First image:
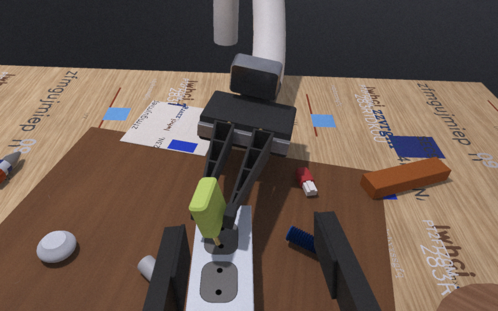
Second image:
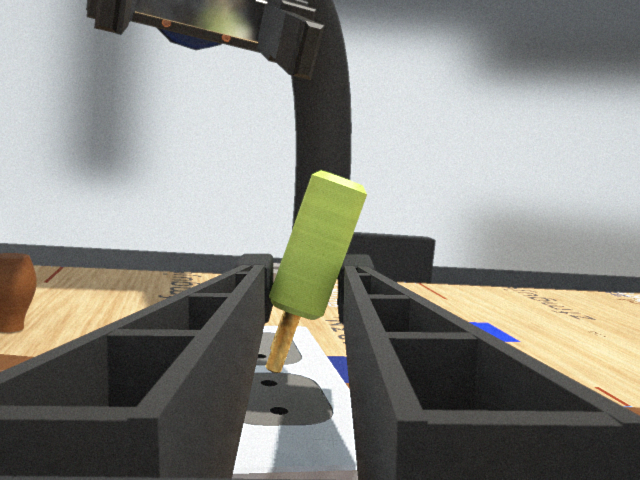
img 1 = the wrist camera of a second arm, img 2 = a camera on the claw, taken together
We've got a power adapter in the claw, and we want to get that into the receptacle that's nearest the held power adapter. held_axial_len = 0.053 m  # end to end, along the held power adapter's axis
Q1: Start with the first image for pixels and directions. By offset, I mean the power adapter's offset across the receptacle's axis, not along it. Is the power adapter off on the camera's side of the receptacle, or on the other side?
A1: the camera's side
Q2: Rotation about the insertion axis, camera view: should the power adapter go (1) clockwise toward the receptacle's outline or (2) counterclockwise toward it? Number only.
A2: 2
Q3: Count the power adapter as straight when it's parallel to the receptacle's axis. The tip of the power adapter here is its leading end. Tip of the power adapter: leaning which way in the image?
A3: Right
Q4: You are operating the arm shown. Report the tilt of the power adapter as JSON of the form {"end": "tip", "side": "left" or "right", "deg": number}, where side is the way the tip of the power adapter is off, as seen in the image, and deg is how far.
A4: {"end": "tip", "side": "right", "deg": 15}
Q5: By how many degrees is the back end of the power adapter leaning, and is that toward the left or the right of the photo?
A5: 15°, toward the left.
